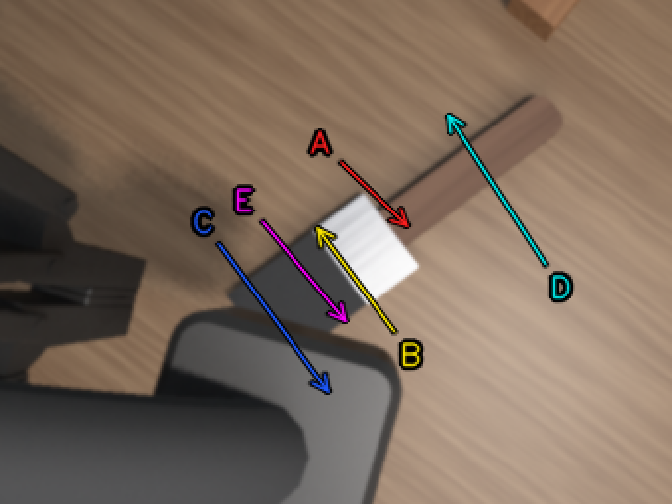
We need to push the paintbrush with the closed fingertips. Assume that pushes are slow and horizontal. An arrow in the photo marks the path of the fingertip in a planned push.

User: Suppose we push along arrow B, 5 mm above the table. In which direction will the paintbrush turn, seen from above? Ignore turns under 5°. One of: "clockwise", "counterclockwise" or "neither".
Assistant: clockwise

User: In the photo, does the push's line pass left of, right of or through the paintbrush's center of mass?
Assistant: Left of it

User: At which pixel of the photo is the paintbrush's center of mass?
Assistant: (384, 235)

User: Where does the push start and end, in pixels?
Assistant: From (394, 331) to (318, 229)
